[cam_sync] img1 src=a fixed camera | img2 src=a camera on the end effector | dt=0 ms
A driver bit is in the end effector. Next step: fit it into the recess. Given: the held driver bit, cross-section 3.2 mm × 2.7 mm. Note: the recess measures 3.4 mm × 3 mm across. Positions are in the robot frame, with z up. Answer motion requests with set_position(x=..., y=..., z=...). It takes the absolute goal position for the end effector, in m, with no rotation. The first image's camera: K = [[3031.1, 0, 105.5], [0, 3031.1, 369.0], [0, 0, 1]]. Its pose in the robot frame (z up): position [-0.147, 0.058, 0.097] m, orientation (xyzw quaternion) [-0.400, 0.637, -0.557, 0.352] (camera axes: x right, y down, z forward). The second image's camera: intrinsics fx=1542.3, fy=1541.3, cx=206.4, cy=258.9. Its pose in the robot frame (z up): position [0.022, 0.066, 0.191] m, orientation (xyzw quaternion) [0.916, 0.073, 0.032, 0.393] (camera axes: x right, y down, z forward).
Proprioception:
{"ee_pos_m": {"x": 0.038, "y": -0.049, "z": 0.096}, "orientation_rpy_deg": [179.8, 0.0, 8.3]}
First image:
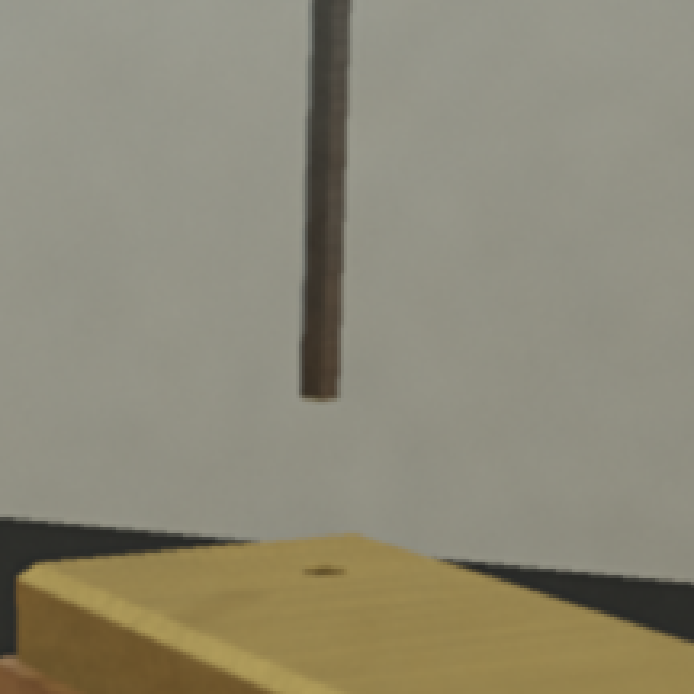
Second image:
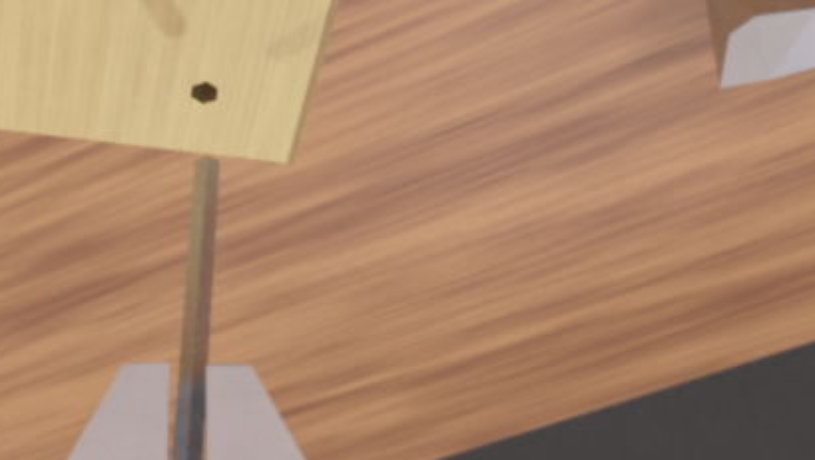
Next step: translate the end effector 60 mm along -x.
set_position(x=-0.022, y=-0.049, z=0.096)

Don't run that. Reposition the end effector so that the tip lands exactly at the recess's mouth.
set_position(x=0.038, y=-0.049, z=0.083)
